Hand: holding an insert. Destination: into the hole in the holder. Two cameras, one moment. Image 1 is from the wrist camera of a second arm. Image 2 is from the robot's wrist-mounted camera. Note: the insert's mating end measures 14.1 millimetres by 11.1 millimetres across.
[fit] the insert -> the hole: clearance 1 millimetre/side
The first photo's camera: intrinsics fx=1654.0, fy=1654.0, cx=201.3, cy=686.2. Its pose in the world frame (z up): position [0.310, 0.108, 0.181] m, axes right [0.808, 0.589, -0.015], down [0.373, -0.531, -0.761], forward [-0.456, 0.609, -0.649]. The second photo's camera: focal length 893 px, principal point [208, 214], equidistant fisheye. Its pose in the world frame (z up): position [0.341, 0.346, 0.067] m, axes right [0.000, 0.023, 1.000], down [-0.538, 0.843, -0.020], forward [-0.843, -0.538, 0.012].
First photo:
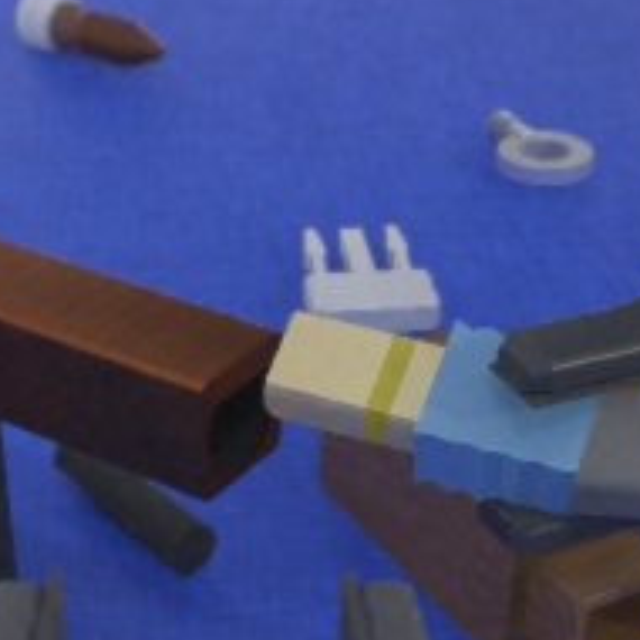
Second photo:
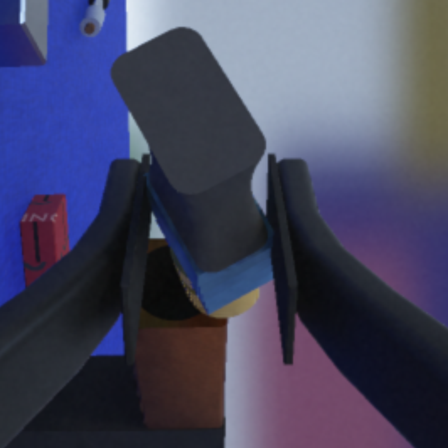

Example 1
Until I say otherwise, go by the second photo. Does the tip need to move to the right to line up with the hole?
no
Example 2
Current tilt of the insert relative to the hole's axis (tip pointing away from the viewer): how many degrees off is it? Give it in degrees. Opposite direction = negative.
14
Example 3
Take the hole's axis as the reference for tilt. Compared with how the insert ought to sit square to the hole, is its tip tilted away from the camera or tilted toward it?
Away from the camera
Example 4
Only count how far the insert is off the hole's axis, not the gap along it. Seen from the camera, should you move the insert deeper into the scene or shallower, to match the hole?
Deeper
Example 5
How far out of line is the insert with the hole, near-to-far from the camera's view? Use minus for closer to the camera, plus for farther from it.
-2.4 mm
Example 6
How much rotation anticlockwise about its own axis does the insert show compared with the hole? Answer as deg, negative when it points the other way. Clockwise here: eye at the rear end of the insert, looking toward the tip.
27
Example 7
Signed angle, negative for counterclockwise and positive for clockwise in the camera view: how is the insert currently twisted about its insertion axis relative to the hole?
-27°
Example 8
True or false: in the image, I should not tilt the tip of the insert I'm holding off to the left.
False
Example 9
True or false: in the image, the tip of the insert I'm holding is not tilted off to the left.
True
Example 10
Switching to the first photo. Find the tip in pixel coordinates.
[282, 362]
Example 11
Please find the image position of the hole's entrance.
[243, 417]
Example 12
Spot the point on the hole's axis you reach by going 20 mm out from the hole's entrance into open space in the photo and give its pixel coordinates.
[367, 462]
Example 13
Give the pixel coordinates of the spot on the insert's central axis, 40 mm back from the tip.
[576, 438]
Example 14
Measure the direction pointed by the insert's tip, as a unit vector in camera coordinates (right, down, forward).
[-0.93, -0.29, 0.24]
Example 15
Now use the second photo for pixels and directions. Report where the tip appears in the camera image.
[223, 280]
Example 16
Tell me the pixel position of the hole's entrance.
[175, 281]
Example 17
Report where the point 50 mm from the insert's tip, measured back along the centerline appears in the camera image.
[202, 183]
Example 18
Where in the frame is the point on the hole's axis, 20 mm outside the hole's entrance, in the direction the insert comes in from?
[171, 224]
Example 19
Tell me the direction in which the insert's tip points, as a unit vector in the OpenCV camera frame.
[0.07, 0.31, 0.95]
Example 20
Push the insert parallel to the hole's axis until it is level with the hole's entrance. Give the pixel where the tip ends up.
[223, 292]
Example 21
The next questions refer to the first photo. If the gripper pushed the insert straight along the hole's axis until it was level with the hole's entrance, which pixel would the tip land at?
[253, 353]
